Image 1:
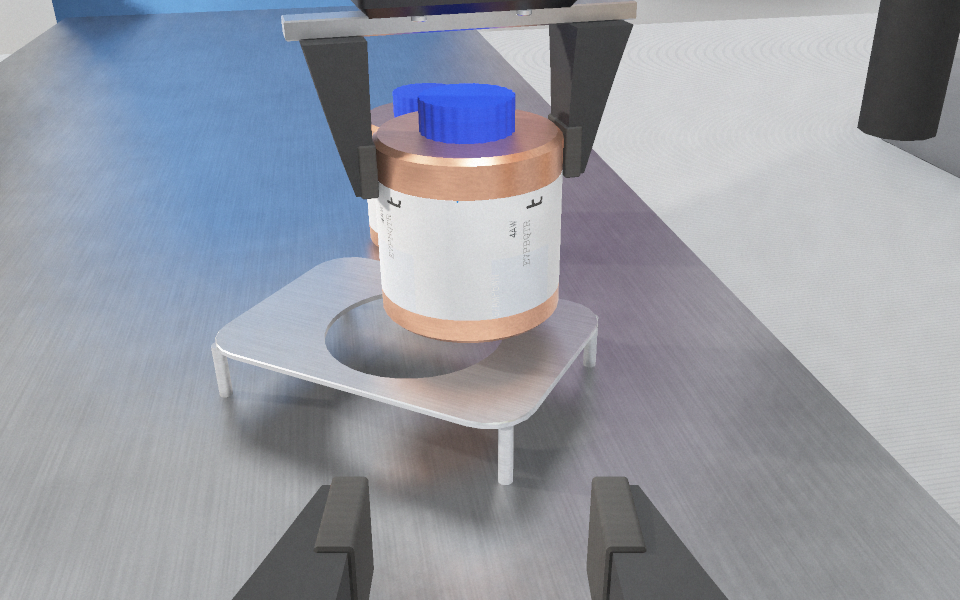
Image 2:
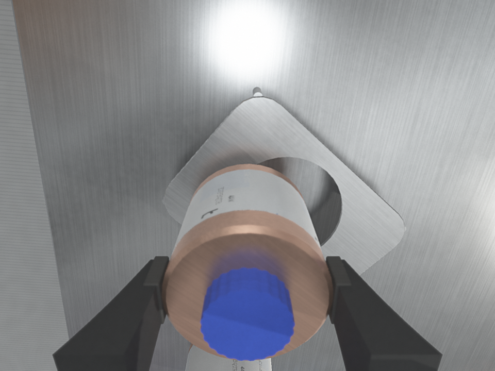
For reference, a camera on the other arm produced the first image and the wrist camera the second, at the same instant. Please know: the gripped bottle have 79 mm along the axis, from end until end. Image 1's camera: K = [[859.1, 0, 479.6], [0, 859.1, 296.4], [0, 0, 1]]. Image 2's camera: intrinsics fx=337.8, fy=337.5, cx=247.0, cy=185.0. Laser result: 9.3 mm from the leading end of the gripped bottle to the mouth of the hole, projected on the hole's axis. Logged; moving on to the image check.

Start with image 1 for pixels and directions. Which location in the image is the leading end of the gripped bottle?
[470, 301]
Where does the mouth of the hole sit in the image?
[414, 329]
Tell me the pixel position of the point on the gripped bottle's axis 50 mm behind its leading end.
[468, 175]
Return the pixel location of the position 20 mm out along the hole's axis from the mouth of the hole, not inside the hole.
[412, 282]
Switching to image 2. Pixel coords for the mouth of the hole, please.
[284, 211]
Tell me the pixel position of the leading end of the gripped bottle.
[247, 218]
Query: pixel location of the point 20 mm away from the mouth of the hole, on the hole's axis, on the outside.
[288, 229]
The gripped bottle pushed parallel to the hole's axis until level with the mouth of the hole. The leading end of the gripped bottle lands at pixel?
[247, 210]
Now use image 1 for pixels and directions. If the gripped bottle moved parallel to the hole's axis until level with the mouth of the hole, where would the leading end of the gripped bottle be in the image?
[471, 323]
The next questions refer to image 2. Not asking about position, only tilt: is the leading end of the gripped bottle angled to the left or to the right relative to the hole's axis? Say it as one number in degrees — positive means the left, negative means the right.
0
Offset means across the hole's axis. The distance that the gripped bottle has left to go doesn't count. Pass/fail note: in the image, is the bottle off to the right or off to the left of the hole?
Off to the left
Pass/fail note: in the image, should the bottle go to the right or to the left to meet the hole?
To the right
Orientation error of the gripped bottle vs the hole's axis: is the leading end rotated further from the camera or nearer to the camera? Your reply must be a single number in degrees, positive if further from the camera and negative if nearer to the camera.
0
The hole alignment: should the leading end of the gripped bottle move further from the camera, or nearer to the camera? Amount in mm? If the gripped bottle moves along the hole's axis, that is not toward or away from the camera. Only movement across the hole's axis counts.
Further, 3 mm
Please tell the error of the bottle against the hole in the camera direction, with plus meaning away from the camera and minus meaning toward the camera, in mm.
-3 mm
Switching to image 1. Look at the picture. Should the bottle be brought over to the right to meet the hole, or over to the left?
left
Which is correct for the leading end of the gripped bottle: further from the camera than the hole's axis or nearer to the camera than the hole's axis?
Further
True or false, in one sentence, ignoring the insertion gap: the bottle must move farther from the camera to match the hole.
False, it must not move farther from the camera.
